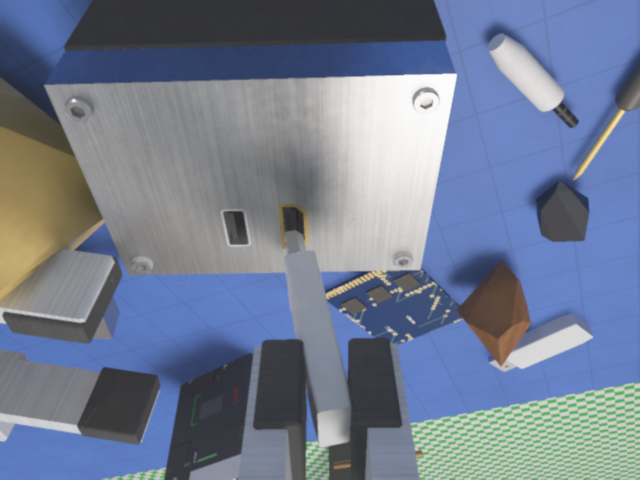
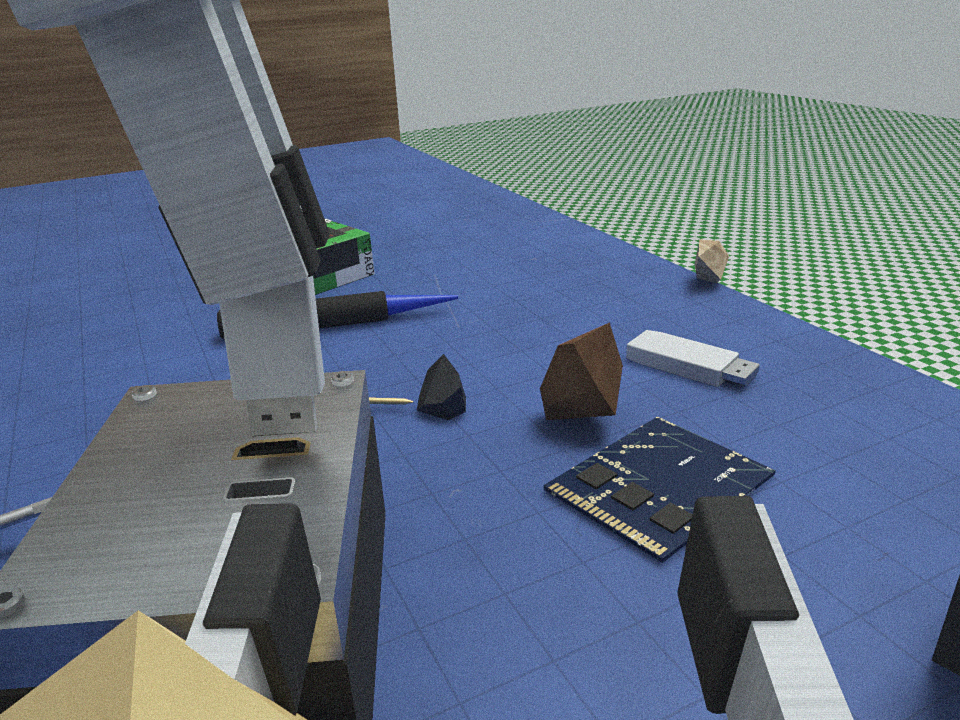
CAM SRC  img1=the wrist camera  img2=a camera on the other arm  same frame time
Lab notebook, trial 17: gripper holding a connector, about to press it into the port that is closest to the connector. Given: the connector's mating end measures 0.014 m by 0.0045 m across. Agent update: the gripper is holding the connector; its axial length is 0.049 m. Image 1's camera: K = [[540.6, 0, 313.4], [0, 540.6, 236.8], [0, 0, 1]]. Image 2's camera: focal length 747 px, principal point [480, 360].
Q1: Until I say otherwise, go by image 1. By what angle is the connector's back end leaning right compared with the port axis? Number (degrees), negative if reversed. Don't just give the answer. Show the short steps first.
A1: Tip at [294, 248]
30 mm back along its center line: [316, 347]
If it were straight, that would be at [292, 349]
The difference has a component of 24.8 px right
At about 4.5 px/mm, that's 24.8 / 4.5 = 5.5 mm
Its back end leans asin(5.5 / 30) = 11° that way, so its tip points left
Final answer: 11
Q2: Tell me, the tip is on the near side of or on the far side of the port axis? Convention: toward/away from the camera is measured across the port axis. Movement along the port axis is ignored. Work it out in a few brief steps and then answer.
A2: Image 1: tip at [294, 248], port at [294, 227]
Image 2: tip at [285, 430], port at [272, 448]
Let g be the gap along the axis, d the offset away from image 1's camera, and s the offset to the right in image 1
s ≈ 0.4 mm
In image 1 it looks 5.5 mm out along the axis: 0.72 g + 0.69 d = 5.5
In image 2 it looks 3.1 mm out along the axis: 0.85 g - 0.18 d + 0.5 s = 3.1
Solving: g = 4.2 mm, d = 3.6 mm
Final answer: far side
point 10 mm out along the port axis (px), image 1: [293, 256]
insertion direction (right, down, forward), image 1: [0.00, -0.73, 0.68]
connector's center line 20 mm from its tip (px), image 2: [274, 344]
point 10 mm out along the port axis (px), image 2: [264, 409]
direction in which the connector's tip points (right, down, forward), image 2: [0.05, 0.96, 0.29]
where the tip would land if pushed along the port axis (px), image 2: [288, 446]
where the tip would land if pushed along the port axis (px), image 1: [295, 236]
